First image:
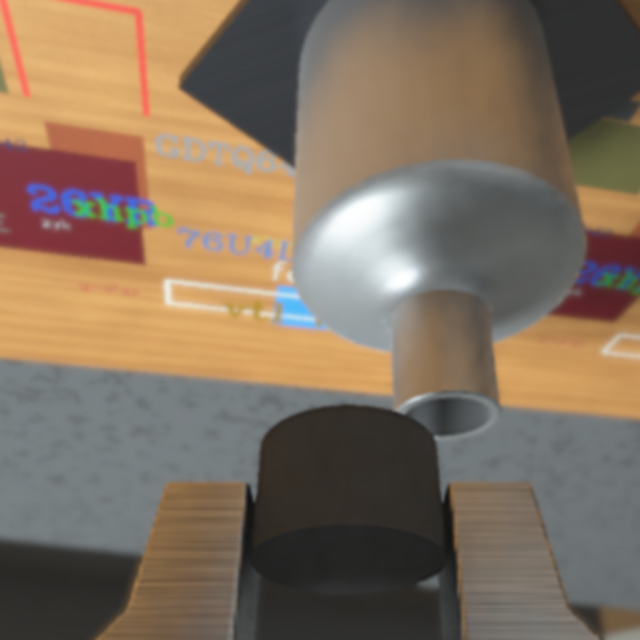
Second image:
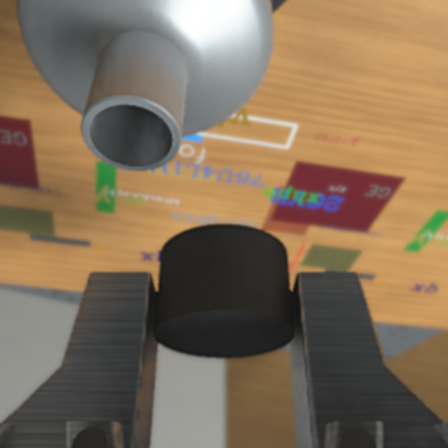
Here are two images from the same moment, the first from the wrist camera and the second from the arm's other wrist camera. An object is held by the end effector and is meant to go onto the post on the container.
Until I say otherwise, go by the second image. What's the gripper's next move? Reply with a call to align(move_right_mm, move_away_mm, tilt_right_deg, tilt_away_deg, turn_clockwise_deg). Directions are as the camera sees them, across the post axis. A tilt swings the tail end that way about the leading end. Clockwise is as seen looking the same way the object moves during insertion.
align(-17.7, -14.3, -1, -6, 0)
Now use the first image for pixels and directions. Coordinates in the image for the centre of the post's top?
[447, 418]
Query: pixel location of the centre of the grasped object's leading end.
[348, 451]
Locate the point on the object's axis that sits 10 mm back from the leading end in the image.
[348, 524]
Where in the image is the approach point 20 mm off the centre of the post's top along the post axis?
[456, 540]
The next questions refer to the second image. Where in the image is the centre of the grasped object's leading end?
[223, 256]
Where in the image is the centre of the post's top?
[131, 137]
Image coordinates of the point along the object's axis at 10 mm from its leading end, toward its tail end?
[223, 308]
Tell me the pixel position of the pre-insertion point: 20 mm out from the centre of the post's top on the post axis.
[114, 231]
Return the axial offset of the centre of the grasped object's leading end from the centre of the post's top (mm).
13 mm
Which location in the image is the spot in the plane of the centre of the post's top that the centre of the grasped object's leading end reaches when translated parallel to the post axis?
[224, 201]
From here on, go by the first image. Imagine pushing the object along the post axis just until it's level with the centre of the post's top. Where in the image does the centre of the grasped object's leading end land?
[348, 364]
